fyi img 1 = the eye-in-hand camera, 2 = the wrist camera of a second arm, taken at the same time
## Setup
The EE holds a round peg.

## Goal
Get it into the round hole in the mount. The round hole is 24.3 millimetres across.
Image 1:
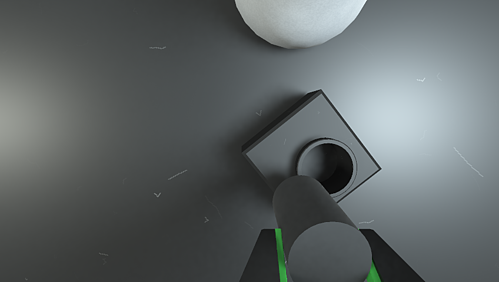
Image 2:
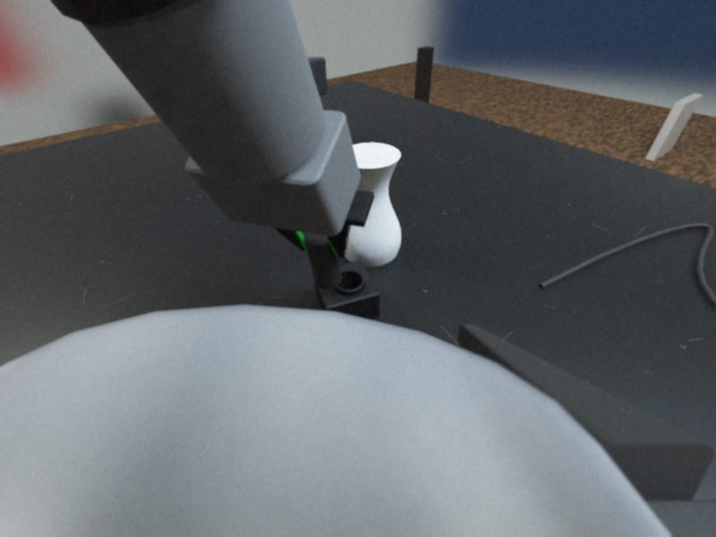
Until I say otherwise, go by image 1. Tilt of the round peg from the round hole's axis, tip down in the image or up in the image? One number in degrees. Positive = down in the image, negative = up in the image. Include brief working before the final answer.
Tip at [299, 201]
30 mm back along its center line: [315, 232]
If it were straight, that would be at [315, 226]
The difference has a component of 5.3 px down in the image
At about 2.8 px/mm, that's 5.3 / 2.8 = 1.9 mm
Its tail end leans asin(1.9 / 30) = 4° that way, so its tip points up in the image
Answer: -4

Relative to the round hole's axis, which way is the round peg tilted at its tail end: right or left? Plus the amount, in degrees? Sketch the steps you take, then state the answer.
Tip at [299, 201]
30 mm back along its center line: [315, 232]
If it were straight, that would be at [315, 226]
The difference has a component of 0.5 px left
At about 2.9 px/mm, that's 0.5 / 2.9 = 0.2 mm
Its tail end leans asin(0.2 / 30) = 0° that way
Answer: 0°

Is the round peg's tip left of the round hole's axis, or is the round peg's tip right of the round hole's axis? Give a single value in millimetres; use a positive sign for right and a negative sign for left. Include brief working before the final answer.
Tip at [299, 201], round hole at [327, 169]
Gap along the axis ≈ 8.8 mm
Pushed straight in, it lands at [296, 196]
Its miss has a component of 30.4 px left
Scale that way ≈ 2.14 px/mm
Offset = 30.4 / 2.14 = 14.2 mm
Answer: -14.2

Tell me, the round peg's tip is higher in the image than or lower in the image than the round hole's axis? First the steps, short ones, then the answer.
Tip at [299, 201], round hole at [327, 169]
Gap along the axis ≈ 8.8 mm
Pushed straight in, it lands at [296, 196]
Its miss has a component of 26.9 px down in the image
Scale that way ≈ 2.1 px/mm
Offset = 26.9 / 2.1 = 12.8 mm
Answer: Lower

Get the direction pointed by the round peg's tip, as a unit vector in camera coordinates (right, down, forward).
[-0.03, -0.18, 0.98]

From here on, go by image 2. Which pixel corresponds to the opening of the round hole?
[348, 280]

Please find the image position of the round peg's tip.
[327, 278]

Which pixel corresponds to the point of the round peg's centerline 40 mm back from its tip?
[321, 243]

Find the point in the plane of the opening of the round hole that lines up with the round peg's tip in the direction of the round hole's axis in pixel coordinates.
[328, 286]

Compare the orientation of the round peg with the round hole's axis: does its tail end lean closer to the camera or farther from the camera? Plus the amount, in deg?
Closer, 3°

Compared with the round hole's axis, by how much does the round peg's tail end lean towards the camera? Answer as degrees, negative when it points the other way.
3
